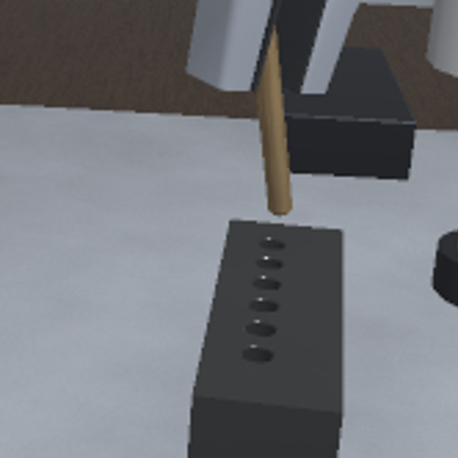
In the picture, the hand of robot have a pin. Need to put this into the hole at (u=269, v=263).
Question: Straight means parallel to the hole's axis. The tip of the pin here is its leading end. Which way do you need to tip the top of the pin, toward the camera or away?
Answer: away
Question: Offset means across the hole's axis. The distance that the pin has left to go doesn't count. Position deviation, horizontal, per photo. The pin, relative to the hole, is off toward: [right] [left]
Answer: Right
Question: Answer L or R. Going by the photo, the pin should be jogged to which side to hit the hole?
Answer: L
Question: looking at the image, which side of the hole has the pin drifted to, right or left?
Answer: right
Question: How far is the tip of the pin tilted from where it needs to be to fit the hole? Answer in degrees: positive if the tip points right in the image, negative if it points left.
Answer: +10°
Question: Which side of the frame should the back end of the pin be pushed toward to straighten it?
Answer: Right
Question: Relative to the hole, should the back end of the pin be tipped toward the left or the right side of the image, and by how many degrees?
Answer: Toward the right side, 10 degrees
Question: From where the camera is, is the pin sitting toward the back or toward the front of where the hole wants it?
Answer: back
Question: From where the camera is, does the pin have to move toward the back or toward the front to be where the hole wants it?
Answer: front
